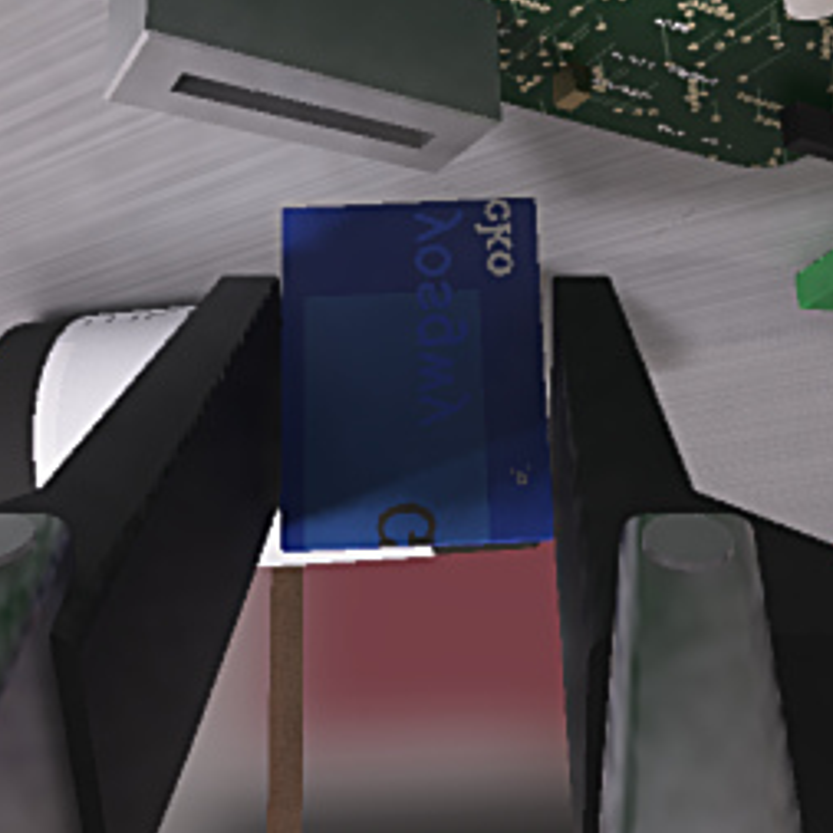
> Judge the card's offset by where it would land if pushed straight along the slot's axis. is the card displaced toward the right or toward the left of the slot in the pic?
toward the right
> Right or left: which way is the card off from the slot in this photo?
It's off to the right.
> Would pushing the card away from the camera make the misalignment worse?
Yes
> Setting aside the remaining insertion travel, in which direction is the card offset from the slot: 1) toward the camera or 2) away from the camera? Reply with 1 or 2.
2
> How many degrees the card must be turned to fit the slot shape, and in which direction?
33.1° clockwise
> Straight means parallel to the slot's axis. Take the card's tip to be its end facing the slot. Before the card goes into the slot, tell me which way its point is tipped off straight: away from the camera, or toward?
Toward
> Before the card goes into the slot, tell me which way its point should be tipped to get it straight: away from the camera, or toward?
Away
